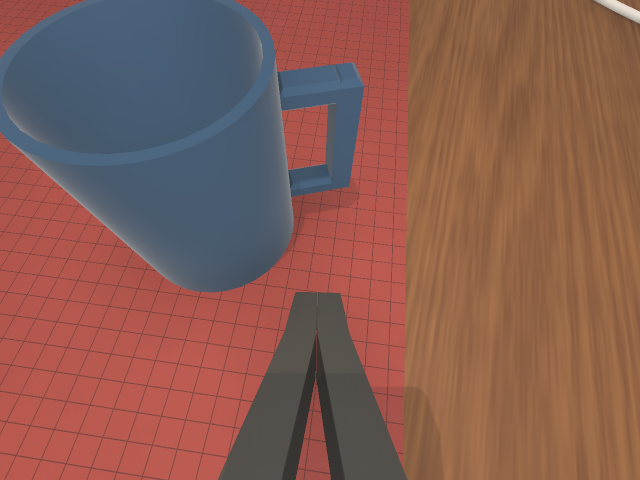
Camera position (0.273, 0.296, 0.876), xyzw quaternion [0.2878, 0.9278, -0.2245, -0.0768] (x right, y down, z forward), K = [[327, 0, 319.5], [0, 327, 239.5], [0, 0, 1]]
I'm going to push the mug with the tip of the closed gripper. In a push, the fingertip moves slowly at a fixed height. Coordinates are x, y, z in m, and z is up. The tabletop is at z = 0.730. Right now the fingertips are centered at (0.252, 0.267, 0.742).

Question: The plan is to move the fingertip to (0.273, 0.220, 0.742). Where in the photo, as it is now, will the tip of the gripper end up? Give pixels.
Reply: (218, 254)

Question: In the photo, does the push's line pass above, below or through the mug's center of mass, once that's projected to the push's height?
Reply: Below it

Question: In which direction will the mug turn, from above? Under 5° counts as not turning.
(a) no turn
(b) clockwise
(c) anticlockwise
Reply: b
